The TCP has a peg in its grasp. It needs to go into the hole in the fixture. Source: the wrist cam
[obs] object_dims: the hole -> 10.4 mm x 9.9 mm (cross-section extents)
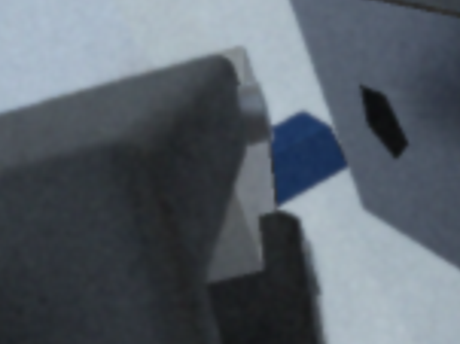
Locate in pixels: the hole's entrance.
[383, 121]
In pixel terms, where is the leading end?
[326, 142]
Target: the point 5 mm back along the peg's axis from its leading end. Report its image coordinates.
[291, 161]
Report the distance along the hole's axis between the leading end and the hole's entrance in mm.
7 mm
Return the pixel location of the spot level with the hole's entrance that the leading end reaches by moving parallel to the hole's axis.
[378, 115]
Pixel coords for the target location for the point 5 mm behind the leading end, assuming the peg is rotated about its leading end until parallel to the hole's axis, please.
[290, 160]
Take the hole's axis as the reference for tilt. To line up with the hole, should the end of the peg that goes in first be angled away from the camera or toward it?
toward
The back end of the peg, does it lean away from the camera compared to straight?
No
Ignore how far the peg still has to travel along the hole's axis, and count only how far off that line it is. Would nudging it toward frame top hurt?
Yes
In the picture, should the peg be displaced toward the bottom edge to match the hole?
Yes
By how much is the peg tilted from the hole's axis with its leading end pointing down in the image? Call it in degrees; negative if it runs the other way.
-2.1
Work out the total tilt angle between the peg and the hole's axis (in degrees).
5.4 degrees
